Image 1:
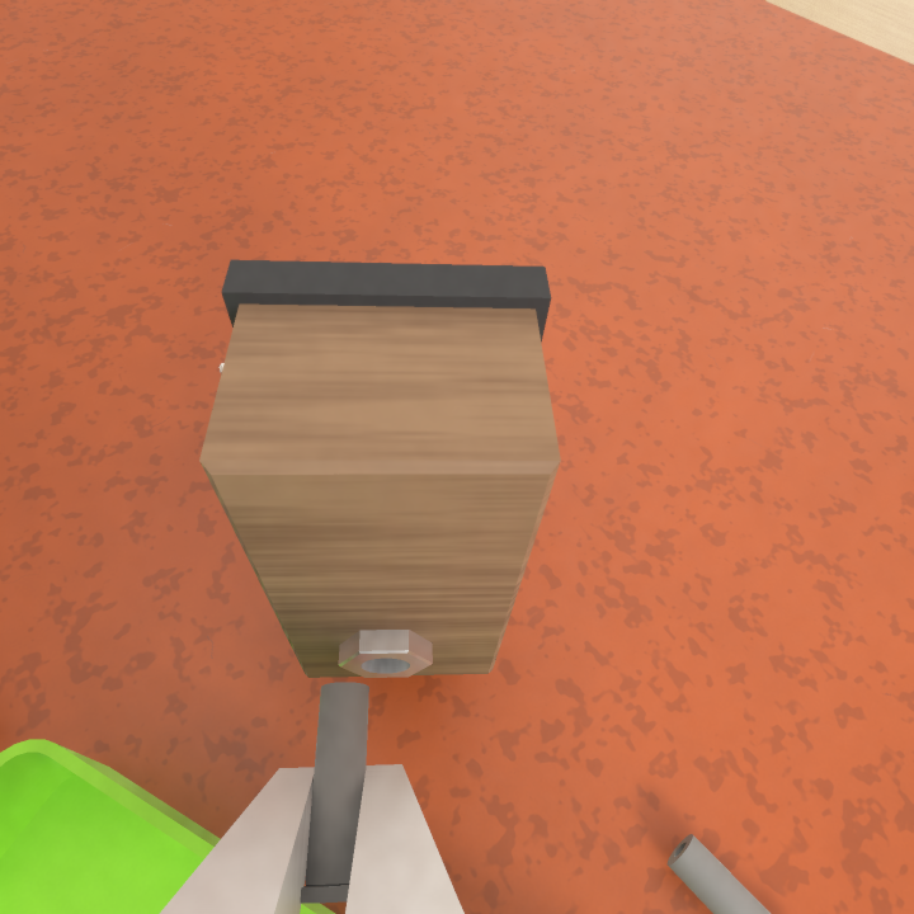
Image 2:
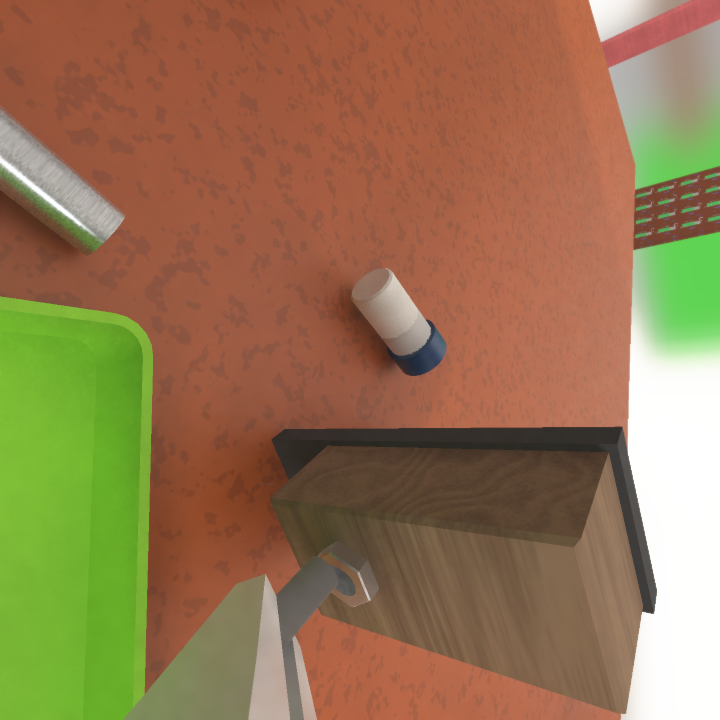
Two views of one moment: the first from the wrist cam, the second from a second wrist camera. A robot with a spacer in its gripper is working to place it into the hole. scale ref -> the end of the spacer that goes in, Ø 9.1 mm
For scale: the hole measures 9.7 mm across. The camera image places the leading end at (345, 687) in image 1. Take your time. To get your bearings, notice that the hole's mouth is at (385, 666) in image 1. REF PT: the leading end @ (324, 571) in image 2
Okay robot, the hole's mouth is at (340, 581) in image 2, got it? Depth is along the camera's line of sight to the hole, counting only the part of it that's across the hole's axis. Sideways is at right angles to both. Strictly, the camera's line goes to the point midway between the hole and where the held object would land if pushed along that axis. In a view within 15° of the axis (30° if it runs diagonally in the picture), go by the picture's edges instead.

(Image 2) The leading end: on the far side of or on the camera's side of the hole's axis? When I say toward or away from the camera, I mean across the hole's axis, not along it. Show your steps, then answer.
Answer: Image 2: leading end at (324, 571), hole at (340, 581)
Image 1: leading end at (345, 687), hole at (385, 666)
Let g be the gap along the axis, d the offset away from image 2's camera, and s the offset to the right in image 2
s ≈ -4.6 mm
In image 2 it looks 0.9 mm out along the axis: 0.88 g + 0.47 d + 0.01 s = 0.9
In image 1 it looks -7.5 mm across the axis (right is positive): 0.71 d + 0.71 s = -7.5
Solving: g = 4.3 mm, d = -6.0 mm
Final answer: camera's side
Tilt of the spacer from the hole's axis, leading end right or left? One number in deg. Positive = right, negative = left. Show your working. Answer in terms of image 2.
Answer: Leading end at (324, 571)
10 mm back along its center line: (296, 602)
If it were straight, that would be at (298, 602)
The difference has a component of 1.4 px left
At about 4.42 px/mm, that's 1.4 / 4.42 = 0.3 mm
Its rear end leans asin(0.3 / 10) = 2° that way, so its leading end points right
Final answer: 2
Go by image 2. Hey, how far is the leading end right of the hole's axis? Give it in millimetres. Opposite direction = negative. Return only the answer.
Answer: -4.6
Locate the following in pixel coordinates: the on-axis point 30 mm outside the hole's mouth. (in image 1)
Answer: (380, 846)
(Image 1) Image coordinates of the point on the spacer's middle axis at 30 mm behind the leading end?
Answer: (333, 879)
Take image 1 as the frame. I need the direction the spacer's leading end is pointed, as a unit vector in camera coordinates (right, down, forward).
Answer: [-0.04, -0.84, 0.54]
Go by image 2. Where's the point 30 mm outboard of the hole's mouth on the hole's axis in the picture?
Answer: (259, 684)
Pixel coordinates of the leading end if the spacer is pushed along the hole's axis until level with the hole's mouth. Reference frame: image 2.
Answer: (334, 558)
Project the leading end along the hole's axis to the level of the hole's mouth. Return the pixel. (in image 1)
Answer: (346, 664)
